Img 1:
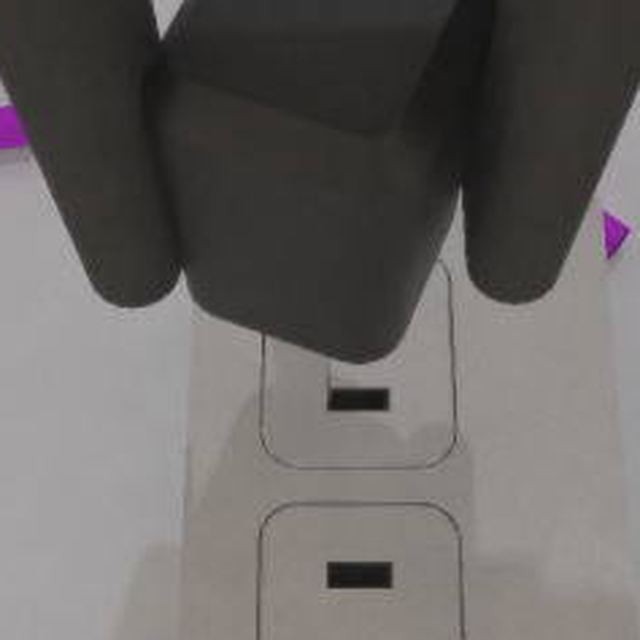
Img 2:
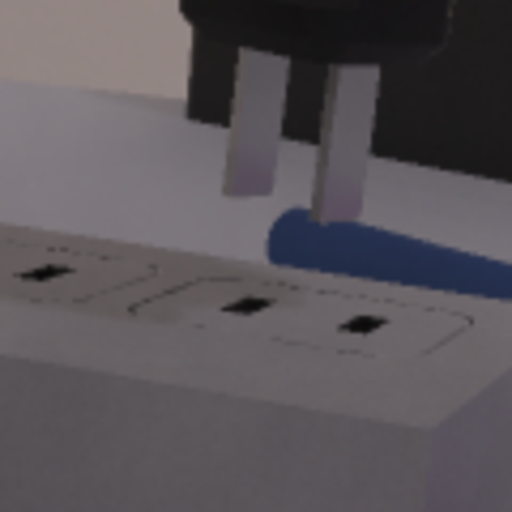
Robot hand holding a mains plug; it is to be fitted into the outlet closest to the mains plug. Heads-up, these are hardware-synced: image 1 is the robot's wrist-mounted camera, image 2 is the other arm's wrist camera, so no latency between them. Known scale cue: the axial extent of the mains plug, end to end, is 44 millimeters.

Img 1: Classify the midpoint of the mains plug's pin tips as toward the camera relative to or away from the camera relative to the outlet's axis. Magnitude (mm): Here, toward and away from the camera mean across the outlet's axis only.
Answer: Toward, 5 mm
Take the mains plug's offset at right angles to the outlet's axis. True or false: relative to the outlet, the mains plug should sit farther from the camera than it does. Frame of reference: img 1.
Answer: True
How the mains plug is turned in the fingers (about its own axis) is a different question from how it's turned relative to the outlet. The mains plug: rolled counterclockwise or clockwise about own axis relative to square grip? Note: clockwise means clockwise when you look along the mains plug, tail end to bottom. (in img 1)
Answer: Clockwise
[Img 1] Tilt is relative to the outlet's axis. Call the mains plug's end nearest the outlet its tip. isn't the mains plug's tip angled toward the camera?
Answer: yes
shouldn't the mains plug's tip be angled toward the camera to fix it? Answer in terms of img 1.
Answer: no
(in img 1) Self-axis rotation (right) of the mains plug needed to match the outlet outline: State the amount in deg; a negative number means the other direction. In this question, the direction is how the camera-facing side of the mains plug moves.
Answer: 22
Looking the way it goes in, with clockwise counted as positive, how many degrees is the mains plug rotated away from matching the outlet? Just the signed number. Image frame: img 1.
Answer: +22
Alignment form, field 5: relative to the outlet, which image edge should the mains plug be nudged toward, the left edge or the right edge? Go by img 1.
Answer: Right edge
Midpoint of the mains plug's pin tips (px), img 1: (323, 347)
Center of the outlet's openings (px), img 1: (357, 355)
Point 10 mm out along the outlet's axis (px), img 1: (361, 314)
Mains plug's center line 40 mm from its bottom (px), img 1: (321, 57)
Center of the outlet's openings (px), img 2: (305, 315)
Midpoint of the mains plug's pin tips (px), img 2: (290, 208)
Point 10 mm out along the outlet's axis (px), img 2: (313, 219)
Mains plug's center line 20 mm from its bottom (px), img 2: (314, 20)
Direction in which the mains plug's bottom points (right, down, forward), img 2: [-0.13, 0.98, 0.13]
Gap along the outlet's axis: 10 mm
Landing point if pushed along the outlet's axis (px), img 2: (282, 301)
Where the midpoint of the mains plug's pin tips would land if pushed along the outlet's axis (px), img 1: (323, 385)
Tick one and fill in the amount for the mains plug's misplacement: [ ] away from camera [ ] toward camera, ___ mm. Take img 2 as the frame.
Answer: Away from camera, 6 mm
